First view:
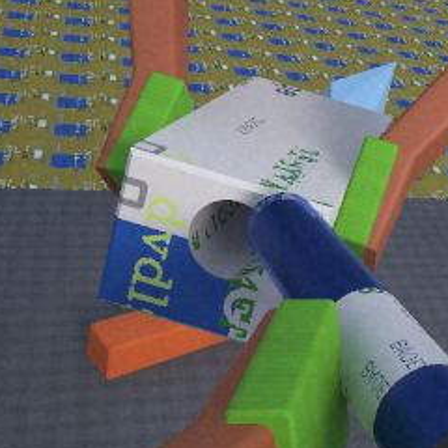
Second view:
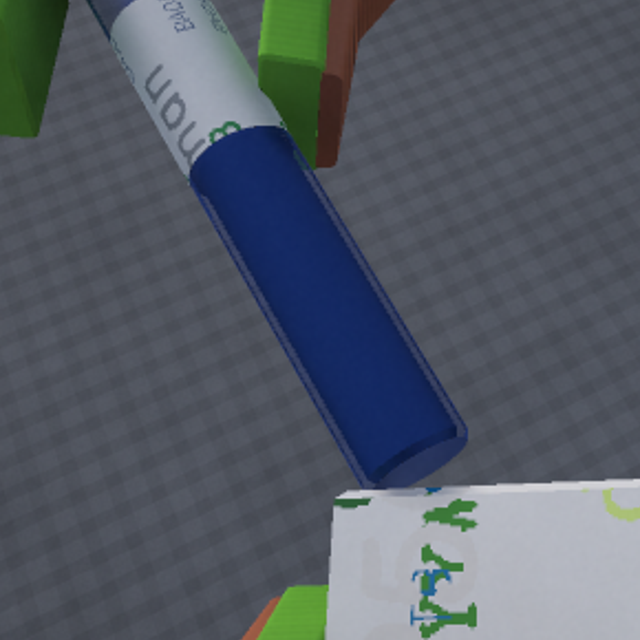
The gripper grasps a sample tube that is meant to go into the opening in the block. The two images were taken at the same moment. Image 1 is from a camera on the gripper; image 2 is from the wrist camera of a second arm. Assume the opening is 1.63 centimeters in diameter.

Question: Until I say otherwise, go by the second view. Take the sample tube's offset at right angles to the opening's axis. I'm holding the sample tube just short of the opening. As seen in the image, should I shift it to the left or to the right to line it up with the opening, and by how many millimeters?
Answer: To the right, 10.5 mm

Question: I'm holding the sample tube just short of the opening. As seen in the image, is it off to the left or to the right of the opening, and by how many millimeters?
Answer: To the left, 10.5 mm

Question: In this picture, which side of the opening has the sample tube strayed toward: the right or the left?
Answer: It has strayed toward the left.

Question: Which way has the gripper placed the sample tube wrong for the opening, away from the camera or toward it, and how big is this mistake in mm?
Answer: Toward the camera, 5.7 mm.

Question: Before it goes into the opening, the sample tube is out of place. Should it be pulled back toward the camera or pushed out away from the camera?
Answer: Pushed out

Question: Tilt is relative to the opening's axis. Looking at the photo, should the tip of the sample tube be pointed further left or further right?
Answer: It should be pointed further left.

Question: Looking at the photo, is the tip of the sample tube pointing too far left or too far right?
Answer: It's pointing too far right.

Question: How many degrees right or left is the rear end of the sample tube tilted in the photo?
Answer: 31° left.
